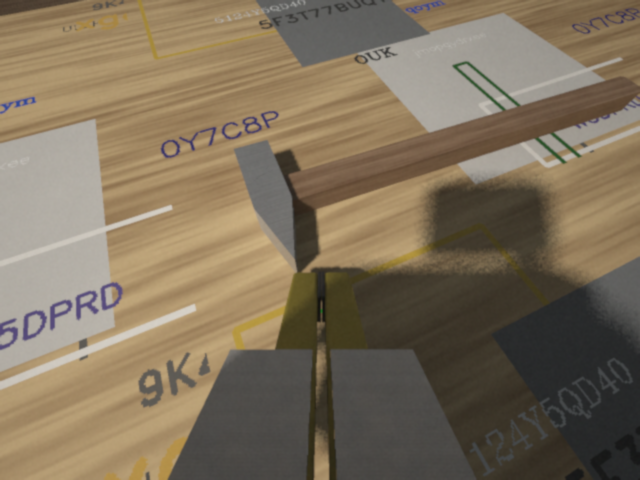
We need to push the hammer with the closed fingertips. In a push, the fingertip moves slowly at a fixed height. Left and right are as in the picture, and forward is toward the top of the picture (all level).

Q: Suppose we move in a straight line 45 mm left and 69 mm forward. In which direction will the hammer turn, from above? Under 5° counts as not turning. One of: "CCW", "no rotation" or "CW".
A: CW
